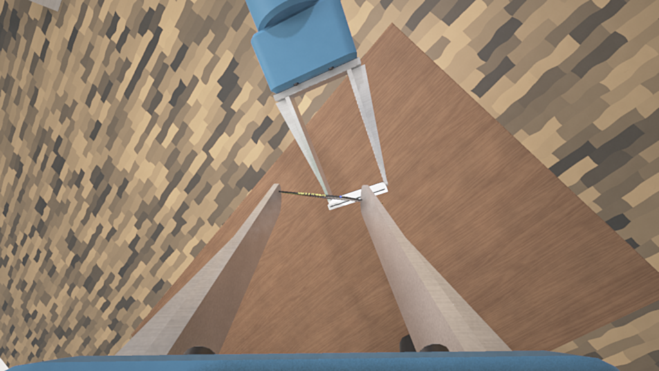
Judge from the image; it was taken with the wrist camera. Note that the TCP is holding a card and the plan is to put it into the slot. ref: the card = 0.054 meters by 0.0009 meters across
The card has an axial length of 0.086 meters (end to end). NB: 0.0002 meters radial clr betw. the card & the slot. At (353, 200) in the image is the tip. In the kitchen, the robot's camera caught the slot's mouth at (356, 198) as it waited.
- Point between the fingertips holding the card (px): (321, 195)

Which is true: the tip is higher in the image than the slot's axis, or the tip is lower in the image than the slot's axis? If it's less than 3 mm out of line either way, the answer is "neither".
neither

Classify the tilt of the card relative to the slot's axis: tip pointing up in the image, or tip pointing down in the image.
Down

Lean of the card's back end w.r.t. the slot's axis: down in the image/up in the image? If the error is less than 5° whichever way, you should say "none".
Up
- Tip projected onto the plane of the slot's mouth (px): (354, 199)
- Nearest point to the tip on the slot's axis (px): (356, 199)
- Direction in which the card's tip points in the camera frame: [0.43, 0.11, 0.90]
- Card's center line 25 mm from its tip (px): (343, 199)

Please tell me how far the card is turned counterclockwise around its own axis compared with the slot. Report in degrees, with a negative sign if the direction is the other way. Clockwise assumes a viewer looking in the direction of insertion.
-22

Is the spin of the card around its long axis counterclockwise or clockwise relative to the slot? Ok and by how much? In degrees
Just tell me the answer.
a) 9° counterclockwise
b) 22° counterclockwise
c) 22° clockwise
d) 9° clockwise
c

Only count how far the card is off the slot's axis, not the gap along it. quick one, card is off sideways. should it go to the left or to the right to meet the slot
to the right

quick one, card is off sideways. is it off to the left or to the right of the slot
to the left
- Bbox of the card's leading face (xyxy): [328, 198, 381, 203]
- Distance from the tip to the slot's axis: 2.8 mm
